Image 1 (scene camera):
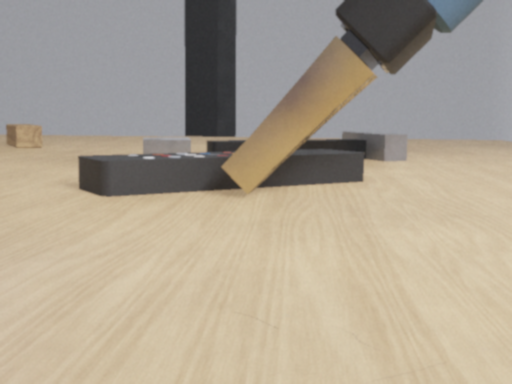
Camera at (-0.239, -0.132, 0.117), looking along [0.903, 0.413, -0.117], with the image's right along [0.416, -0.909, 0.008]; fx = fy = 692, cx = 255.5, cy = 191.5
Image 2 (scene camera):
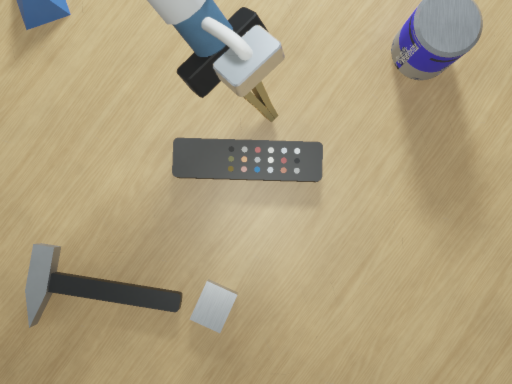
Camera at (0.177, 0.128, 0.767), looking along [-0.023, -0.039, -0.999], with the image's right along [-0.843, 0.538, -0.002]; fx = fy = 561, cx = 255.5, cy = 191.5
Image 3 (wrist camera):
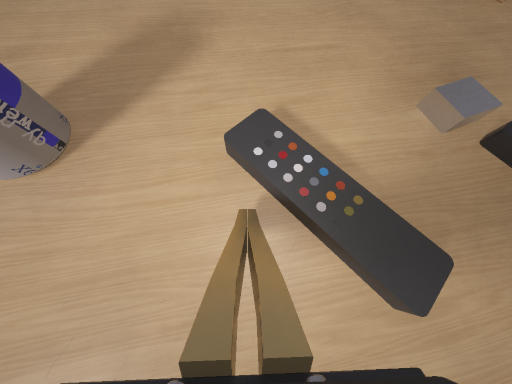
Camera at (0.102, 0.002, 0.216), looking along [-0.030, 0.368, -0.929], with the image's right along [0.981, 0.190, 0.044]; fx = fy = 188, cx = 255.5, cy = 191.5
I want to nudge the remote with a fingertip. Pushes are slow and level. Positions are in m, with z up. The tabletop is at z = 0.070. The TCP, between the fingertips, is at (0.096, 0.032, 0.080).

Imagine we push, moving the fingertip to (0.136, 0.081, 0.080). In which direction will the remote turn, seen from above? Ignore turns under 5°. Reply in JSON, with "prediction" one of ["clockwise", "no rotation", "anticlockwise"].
{"prediction": "clockwise"}
